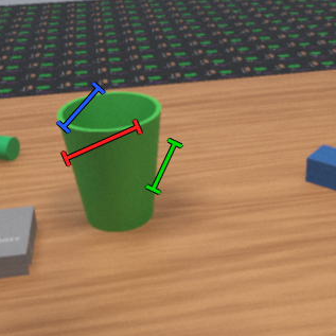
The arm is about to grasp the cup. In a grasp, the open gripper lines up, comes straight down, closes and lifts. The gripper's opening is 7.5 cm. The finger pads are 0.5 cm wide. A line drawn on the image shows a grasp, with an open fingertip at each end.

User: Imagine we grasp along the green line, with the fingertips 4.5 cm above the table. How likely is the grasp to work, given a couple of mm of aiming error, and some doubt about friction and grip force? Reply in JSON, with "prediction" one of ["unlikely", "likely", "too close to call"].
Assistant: {"prediction": "unlikely"}
